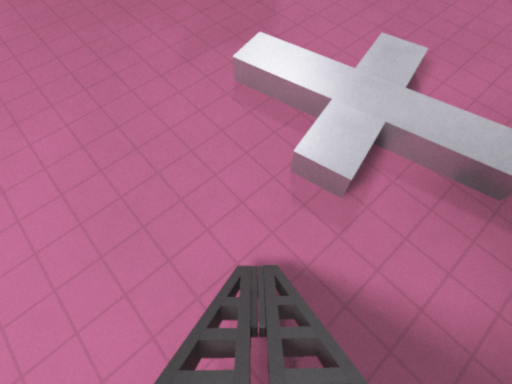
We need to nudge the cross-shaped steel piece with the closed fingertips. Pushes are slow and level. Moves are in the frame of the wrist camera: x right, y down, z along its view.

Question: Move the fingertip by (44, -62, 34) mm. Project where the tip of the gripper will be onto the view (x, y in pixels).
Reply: (348, 121)

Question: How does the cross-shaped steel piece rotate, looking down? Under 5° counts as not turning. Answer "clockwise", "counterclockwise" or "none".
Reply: none
